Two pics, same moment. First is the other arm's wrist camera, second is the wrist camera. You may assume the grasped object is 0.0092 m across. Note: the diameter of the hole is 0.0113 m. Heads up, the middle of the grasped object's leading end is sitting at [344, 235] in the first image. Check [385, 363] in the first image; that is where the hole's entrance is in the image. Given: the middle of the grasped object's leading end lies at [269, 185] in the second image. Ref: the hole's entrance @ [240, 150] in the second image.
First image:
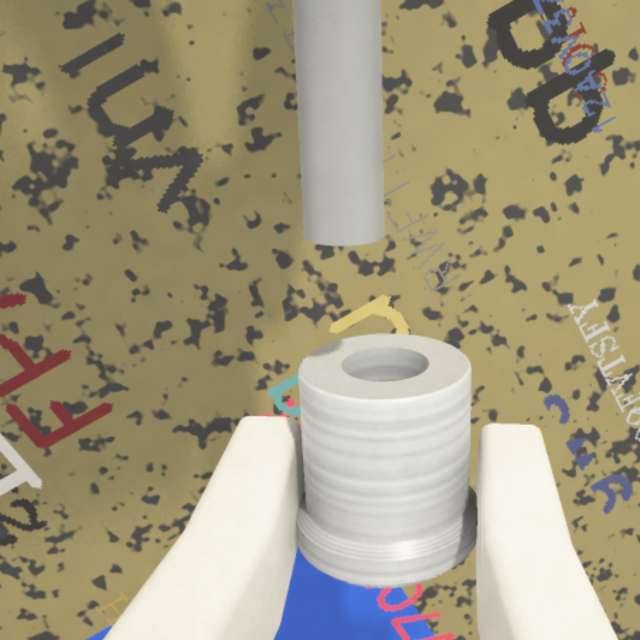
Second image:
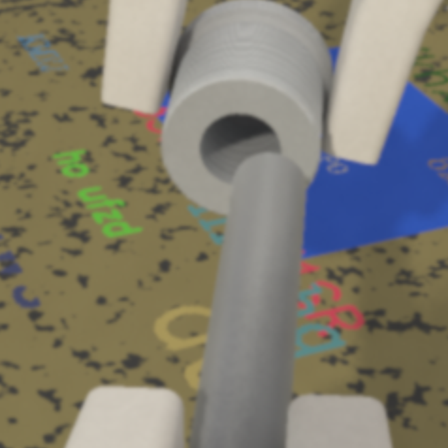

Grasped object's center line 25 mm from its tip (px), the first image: [336, 3]
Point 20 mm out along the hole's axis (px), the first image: [382, 210]
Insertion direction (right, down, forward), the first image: [-0.01, 0.94, 0.35]
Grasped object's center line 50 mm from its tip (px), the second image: [239, 444]
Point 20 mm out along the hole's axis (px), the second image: [228, 224]
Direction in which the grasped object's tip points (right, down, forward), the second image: [0.02, -0.50, 0.87]
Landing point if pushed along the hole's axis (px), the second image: [276, 119]
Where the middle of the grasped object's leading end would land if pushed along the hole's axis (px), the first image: [349, 381]
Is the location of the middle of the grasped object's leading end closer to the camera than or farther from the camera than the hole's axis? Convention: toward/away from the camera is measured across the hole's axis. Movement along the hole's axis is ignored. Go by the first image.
Closer
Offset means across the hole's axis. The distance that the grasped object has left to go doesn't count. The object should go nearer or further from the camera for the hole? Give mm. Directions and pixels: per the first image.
Further, 5.3 mm.
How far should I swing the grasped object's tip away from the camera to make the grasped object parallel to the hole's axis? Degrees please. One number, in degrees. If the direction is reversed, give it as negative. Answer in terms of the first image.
0
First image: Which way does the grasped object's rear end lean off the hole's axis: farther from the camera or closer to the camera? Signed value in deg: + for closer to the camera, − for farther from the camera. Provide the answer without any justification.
0
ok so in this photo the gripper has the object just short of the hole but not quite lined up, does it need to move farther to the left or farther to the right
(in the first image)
farther to the right
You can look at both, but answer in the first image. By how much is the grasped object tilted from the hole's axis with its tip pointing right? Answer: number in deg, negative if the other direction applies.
0
